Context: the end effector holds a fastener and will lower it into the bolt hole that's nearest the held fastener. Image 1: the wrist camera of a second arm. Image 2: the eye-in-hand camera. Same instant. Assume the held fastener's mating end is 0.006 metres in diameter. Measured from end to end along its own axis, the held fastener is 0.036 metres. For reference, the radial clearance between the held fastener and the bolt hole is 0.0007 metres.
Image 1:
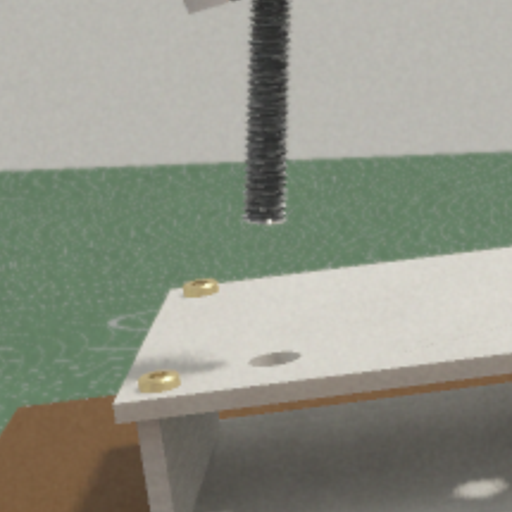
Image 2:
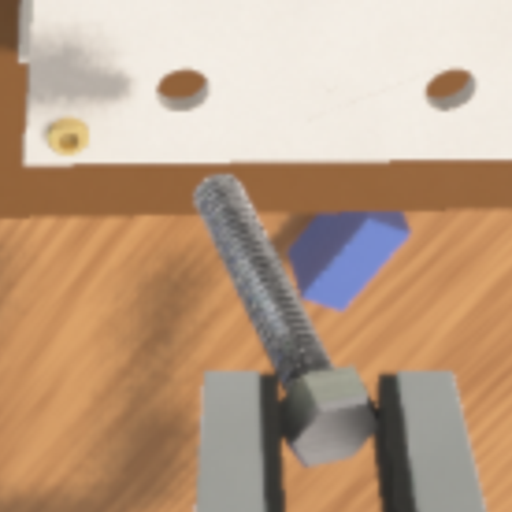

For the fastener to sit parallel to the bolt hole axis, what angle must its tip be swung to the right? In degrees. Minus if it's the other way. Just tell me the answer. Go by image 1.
10
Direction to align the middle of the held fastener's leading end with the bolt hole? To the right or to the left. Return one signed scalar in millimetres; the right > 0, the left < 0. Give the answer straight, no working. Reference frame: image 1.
-1.3
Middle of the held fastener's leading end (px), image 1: (264, 221)
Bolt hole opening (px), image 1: (274, 359)
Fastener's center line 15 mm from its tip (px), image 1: (267, 110)
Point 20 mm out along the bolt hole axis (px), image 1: (253, 216)
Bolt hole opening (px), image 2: (183, 90)
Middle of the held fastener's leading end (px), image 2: (216, 191)
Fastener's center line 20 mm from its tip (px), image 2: (277, 314)
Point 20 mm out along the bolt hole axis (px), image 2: (206, 196)
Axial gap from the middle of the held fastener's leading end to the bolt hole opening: 19.2 mm
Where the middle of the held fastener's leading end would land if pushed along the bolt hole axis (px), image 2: (192, 90)
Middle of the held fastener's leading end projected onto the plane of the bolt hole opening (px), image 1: (284, 357)
